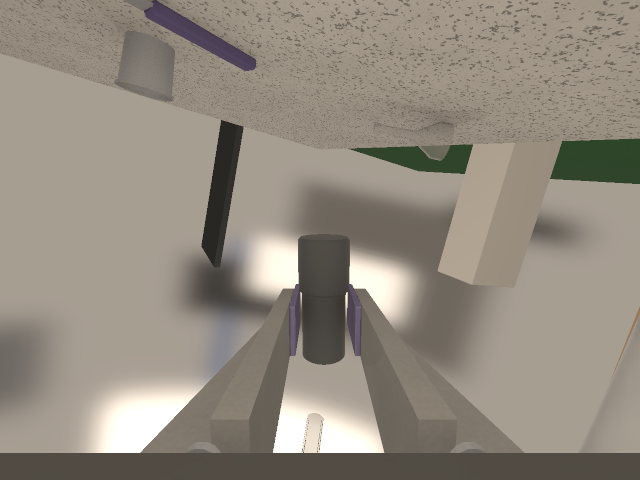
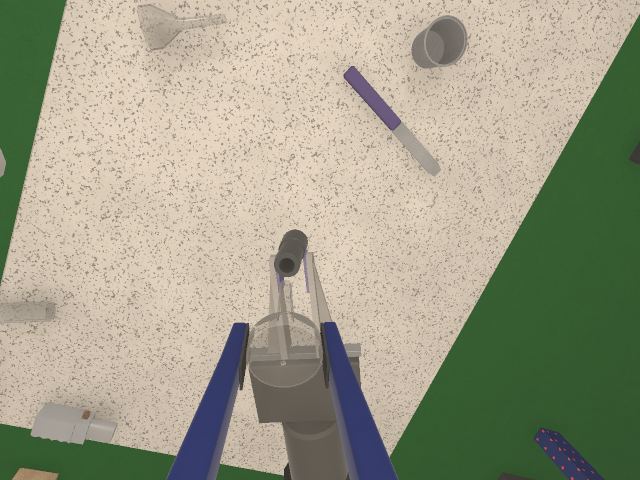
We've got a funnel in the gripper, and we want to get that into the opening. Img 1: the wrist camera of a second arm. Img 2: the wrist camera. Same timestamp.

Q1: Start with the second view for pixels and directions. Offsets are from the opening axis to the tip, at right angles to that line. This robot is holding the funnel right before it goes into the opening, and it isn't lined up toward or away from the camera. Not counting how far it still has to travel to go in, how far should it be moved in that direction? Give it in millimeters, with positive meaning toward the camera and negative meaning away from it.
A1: -1.2 mm

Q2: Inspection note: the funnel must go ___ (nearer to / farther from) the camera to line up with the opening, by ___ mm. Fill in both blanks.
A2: Farther from, 1.2 mm

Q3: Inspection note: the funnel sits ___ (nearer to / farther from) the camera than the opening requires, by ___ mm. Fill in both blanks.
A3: Nearer to, 1.2 mm

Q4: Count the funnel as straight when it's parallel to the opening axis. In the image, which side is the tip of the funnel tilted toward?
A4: Left

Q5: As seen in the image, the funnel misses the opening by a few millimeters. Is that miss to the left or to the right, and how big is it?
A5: To the right, 3.5 mm

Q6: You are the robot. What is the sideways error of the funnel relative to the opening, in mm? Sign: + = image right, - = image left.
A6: +3.5 mm
